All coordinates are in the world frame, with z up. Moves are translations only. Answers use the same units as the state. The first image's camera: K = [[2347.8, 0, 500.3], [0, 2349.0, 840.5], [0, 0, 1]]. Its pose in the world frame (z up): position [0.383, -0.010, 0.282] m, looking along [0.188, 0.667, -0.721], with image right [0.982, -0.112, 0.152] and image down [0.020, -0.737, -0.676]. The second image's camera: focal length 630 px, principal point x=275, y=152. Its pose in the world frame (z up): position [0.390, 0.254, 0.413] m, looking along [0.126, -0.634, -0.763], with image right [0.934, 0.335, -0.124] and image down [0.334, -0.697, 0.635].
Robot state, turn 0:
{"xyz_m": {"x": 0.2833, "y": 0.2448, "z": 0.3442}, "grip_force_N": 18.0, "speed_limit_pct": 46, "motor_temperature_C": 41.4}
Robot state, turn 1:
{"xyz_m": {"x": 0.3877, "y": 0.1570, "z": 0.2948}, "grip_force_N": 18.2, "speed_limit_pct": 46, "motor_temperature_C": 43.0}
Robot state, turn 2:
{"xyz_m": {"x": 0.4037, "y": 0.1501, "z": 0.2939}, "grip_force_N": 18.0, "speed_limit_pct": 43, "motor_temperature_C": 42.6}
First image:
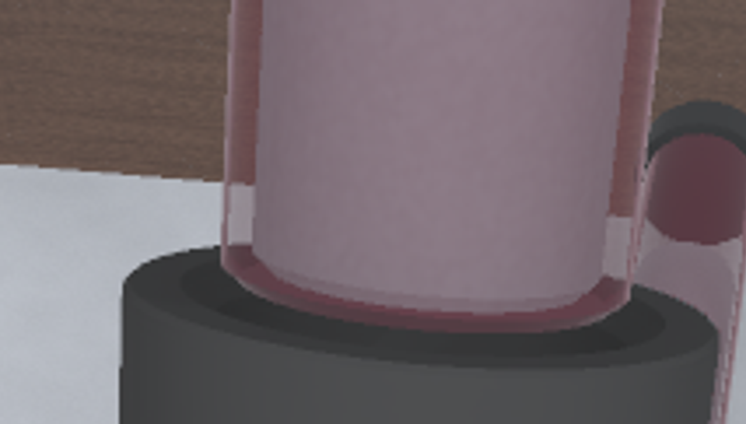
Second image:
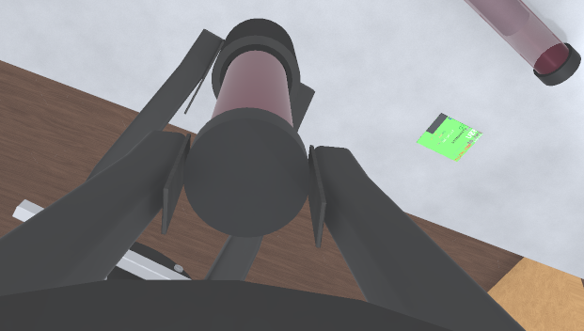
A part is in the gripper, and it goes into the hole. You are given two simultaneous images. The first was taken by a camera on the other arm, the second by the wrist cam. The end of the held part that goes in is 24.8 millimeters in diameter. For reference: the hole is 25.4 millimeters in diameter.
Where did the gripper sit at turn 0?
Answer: {"x": 0.2833, "y": 0.2448, "z": 0.3442}

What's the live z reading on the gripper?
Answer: 0.2939 m

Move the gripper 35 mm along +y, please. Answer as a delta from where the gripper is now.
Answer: {"x": 0.0000, "y": 0.0350, "z": 0.0000}

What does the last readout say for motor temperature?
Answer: 42.6 C

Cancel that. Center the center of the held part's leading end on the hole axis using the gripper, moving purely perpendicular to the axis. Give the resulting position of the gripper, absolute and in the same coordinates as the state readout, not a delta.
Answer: {"x": 0.4037, "y": 0.1501, "z": 0.2939}
